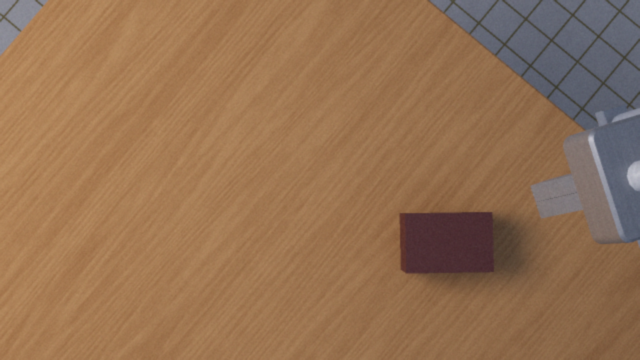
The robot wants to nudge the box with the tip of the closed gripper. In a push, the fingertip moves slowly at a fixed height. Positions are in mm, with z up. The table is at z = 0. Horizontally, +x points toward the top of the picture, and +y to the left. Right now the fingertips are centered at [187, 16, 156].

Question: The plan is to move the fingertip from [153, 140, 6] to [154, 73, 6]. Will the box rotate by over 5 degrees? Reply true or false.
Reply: false
